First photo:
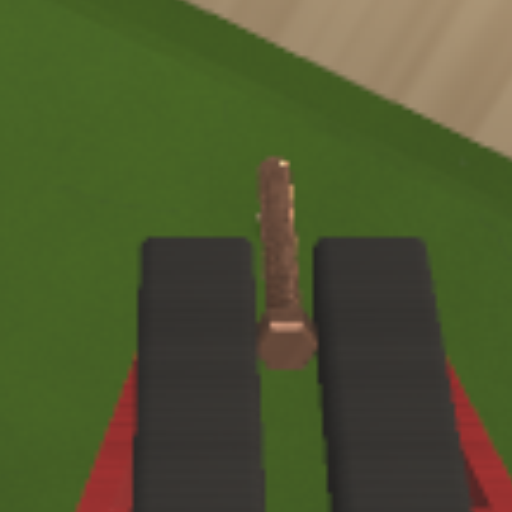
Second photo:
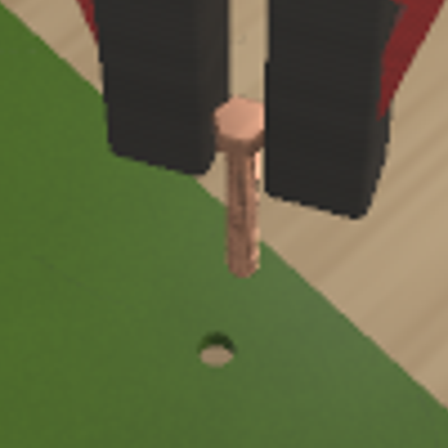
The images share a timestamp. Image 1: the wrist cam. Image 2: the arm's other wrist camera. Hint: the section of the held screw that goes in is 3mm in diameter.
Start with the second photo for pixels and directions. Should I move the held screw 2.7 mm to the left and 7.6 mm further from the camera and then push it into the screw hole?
No. That move goes the wrong way. Shift the held screw 2.7 mm to the left and 7.6 mm nearer to the camera. Then slide it straight in.
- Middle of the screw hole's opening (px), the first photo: [271, 226]
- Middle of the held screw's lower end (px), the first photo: [274, 169]
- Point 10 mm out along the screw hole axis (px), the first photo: [275, 297]
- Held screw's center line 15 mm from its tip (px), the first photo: [281, 278]
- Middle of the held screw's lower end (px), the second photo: [242, 265]
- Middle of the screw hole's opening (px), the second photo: [216, 348]
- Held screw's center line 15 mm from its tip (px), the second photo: [242, 176]
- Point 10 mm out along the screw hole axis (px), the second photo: [214, 294]
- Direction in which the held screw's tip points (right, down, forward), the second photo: [0.01, 0.50, 0.87]
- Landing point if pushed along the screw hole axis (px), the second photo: [242, 278]
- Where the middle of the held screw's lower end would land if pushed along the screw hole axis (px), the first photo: [272, 153]
